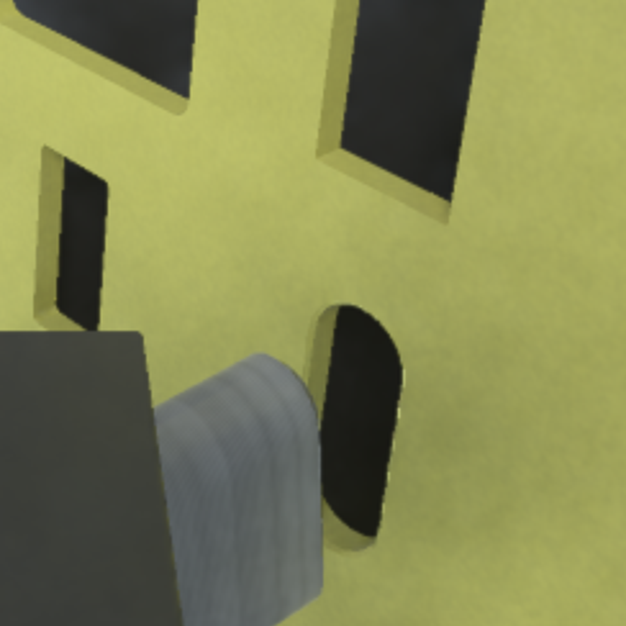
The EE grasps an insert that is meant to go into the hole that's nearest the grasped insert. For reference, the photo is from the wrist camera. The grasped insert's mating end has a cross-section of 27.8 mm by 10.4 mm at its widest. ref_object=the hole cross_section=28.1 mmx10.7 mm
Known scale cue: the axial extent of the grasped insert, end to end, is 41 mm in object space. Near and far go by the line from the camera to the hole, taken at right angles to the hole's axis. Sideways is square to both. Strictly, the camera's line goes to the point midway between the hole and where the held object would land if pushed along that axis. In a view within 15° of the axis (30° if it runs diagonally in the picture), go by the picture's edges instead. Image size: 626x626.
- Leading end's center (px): x=292, y=473
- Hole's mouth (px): x=343, y=431
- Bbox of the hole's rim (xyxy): [292, 306, 399, 552]
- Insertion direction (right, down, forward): [0.76, -0.23, 0.61]
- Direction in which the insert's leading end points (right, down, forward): [0.83, -0.31, 0.46]
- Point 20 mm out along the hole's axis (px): x=202, y=517
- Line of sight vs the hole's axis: 48°
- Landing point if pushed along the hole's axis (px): x=354, y=435
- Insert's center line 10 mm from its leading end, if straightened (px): x=219, y=518
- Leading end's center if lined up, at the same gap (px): x=281, y=469
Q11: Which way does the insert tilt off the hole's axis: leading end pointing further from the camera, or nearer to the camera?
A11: Nearer
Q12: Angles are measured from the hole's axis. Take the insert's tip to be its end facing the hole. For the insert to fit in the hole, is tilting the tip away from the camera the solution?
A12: Yes
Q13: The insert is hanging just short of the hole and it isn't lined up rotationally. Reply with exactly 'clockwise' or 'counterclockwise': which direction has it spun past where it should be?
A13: counterclockwise
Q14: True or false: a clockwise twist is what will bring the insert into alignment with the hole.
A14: True
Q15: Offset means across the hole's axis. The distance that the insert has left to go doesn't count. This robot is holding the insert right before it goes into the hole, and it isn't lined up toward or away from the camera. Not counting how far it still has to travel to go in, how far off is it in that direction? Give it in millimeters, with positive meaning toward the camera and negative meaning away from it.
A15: +1.0 mm
